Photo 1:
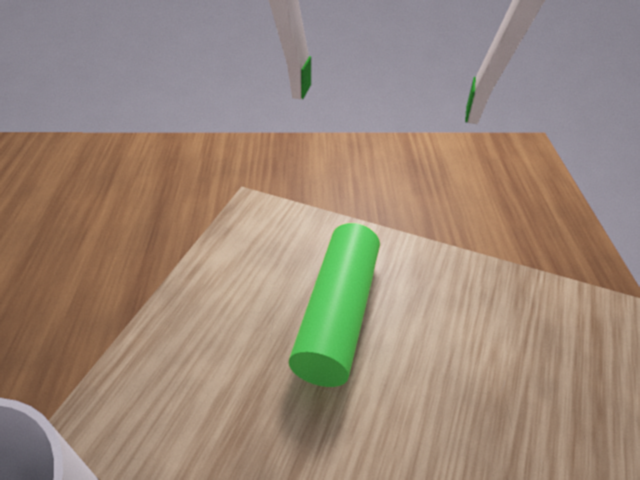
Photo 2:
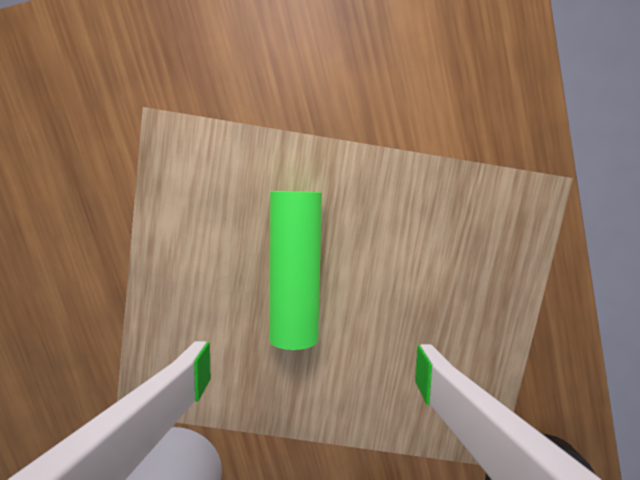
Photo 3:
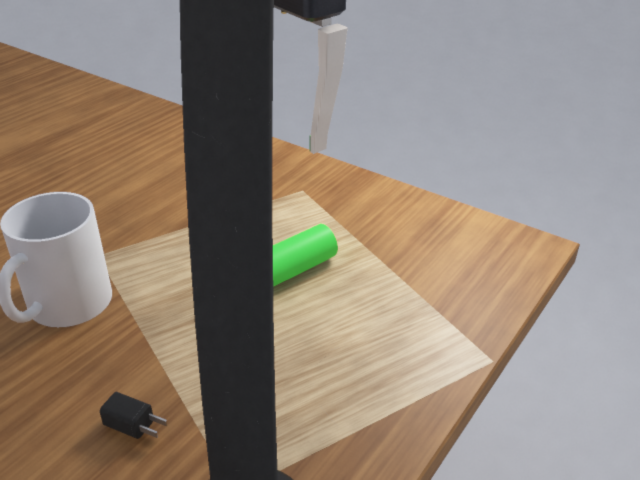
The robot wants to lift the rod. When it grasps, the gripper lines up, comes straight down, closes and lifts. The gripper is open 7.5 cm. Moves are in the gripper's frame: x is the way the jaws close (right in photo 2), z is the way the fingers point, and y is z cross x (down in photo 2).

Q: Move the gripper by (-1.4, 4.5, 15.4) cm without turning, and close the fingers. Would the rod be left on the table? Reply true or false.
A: false

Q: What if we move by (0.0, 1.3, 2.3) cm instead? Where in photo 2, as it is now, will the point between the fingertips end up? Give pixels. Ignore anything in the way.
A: (313, 364)

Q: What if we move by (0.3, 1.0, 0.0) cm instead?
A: (320, 387)
